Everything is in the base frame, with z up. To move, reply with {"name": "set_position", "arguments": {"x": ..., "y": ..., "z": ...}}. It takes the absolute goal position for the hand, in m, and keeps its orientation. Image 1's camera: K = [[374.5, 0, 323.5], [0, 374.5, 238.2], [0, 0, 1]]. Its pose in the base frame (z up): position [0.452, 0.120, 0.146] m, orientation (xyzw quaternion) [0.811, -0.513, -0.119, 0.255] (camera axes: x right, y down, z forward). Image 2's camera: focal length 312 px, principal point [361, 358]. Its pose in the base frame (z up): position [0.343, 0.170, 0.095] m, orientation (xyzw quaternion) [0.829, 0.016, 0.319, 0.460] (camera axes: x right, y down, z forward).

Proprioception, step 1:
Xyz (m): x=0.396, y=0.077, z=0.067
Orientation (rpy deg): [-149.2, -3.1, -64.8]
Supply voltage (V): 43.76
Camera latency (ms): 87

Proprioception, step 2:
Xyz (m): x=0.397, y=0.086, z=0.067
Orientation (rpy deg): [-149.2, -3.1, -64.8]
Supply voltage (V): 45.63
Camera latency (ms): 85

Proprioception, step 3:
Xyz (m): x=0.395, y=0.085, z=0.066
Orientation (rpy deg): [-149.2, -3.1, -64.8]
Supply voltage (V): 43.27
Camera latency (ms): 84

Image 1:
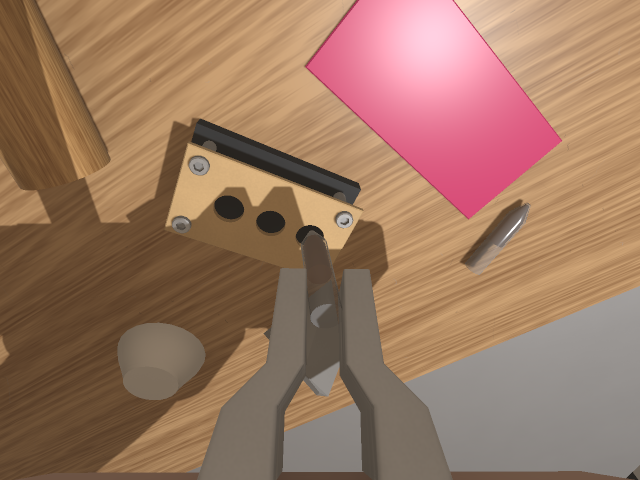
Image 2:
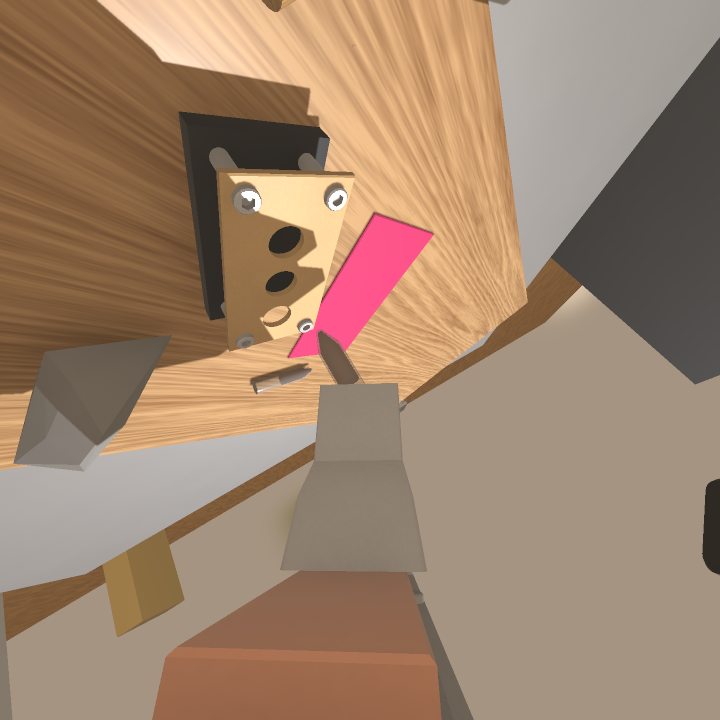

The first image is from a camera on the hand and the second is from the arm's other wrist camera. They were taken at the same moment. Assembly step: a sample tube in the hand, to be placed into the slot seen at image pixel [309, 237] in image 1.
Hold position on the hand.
{"name": "set_position", "arguments": {"x": 0.395, "y": 0.085, "z": 0.066}}

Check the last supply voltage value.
43.27 V
